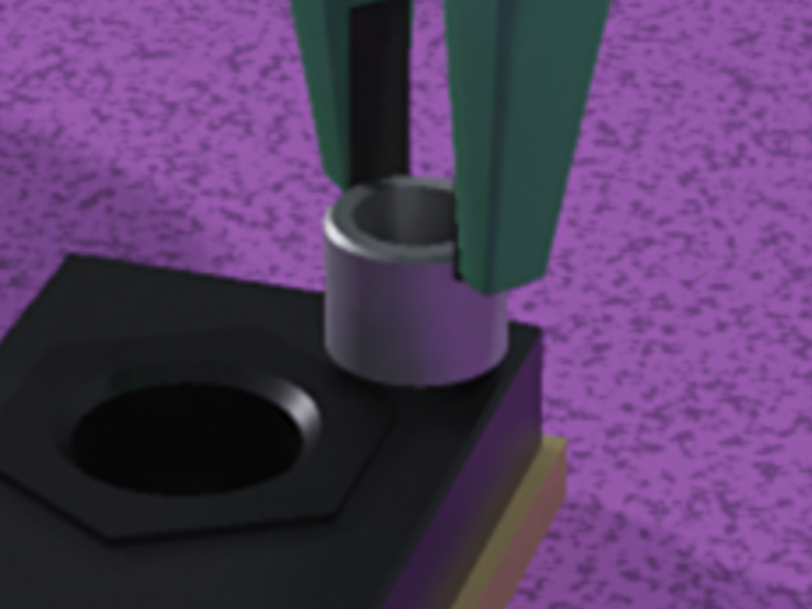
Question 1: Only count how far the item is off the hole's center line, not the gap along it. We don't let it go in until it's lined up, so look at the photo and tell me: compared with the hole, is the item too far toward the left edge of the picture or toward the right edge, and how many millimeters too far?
Toward the right edge, 26.0 mm
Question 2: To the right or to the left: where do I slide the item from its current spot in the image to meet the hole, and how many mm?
To the left, 26.0 mm
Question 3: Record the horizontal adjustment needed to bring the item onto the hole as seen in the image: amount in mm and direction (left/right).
26.0 mm left
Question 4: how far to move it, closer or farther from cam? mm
closer, 16.2 mm
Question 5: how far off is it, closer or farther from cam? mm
farther, 16.2 mm
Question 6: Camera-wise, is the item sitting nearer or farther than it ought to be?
farther
